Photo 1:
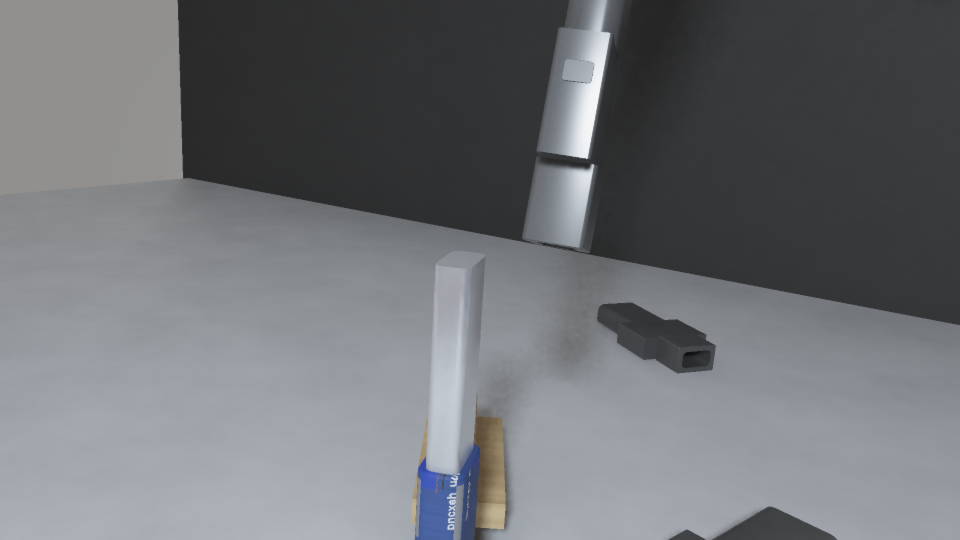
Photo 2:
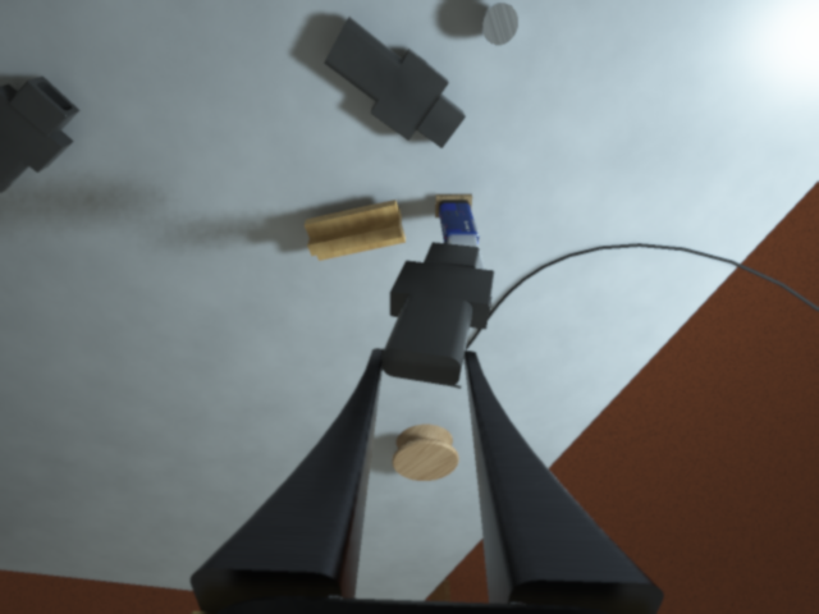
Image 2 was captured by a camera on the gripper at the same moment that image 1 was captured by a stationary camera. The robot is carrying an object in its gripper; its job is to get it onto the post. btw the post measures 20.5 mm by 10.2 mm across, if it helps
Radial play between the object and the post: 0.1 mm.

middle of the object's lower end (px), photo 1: [557, 246]
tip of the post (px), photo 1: [461, 259]
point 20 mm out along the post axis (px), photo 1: [465, 188]
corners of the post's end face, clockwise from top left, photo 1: [433, 265], [453, 250], [487, 253], [469, 269]
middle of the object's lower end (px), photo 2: [454, 257]
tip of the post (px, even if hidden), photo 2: [472, 289]
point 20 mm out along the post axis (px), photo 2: [477, 309]
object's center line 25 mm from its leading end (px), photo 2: [447, 279]
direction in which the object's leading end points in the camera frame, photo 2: [0.22, -0.54, 0.81]
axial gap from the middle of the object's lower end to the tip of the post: 3.8 mm
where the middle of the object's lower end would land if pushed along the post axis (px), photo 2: [453, 254]
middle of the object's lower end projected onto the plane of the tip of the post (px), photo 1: [556, 259]
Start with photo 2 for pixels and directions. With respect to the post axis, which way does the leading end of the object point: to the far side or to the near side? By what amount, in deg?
far side, 7°
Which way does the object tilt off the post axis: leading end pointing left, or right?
right
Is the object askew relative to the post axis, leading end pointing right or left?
right
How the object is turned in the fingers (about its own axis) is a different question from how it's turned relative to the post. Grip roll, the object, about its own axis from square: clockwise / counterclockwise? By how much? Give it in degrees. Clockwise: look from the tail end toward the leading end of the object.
0°
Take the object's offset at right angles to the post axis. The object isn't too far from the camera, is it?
No, it isn't.
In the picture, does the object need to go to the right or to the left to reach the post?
It needs to go to the right.
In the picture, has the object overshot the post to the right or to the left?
It has overshot to the left.
